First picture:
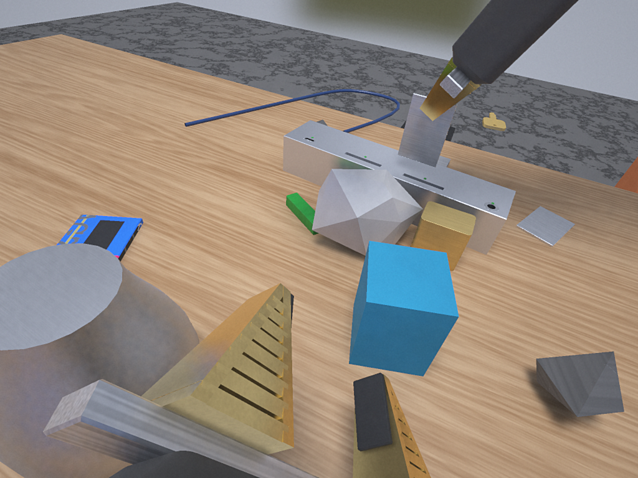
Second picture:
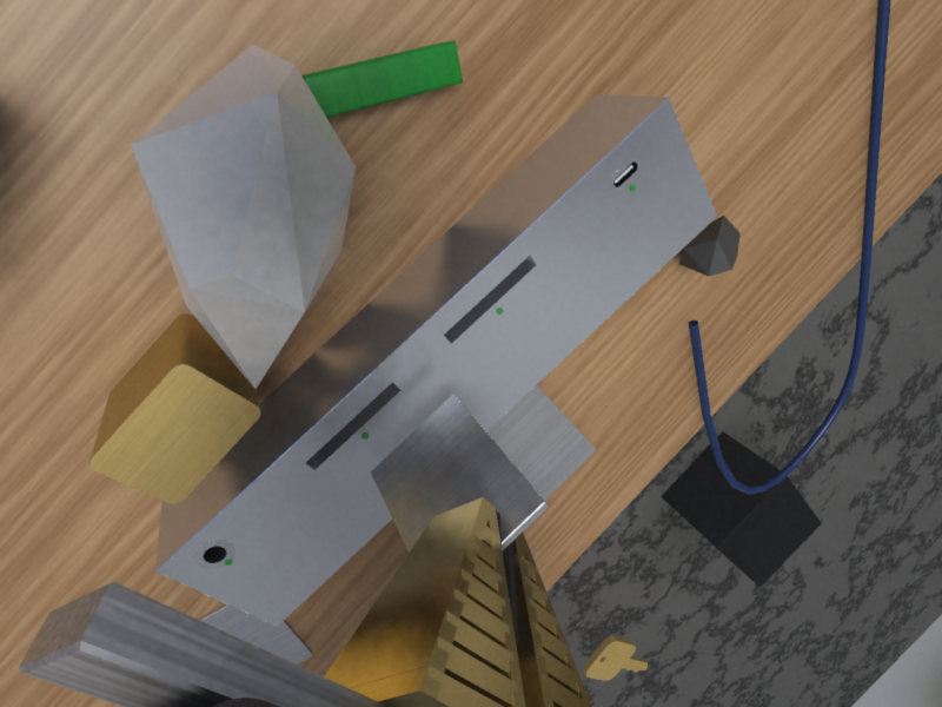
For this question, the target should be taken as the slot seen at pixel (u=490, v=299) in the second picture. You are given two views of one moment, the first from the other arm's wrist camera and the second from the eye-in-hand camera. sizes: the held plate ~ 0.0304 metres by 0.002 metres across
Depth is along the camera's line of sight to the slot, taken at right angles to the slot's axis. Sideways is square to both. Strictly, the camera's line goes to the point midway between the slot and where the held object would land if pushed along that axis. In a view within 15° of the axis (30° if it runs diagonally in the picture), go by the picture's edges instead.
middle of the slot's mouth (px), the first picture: x=362, y=159
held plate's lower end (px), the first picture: x=416, y=160
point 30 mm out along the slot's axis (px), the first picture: x=369, y=123
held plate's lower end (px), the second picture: x=414, y=434
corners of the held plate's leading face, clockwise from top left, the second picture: x=370, y=471, x=453, y=393, x=457, y=397, x=375, y=475
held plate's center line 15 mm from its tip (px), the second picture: x=435, y=466
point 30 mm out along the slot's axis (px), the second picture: x=545, y=341
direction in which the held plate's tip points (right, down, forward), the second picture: [-0.42, -0.42, 0.80]
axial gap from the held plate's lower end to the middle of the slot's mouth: 9.9 mm
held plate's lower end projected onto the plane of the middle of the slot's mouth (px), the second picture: x=403, y=416
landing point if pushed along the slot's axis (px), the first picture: x=413, y=171
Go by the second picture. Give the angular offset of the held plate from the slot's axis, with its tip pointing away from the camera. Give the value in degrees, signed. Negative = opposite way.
-2
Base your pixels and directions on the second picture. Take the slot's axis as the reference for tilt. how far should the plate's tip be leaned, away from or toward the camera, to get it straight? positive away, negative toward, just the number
+2°
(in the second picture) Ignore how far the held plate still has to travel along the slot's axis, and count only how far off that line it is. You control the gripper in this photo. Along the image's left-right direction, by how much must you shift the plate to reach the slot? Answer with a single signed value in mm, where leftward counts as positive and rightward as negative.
-39.6 mm
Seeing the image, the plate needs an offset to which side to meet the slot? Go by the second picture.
The right
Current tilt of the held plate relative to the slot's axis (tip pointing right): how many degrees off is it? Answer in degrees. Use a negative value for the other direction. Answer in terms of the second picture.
-1
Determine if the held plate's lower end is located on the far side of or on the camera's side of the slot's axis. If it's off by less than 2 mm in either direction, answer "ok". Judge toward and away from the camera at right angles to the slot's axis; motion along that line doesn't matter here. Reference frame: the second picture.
far side
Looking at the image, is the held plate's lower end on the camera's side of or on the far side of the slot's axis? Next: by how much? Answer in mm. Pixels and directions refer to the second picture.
10.1 mm to the far side
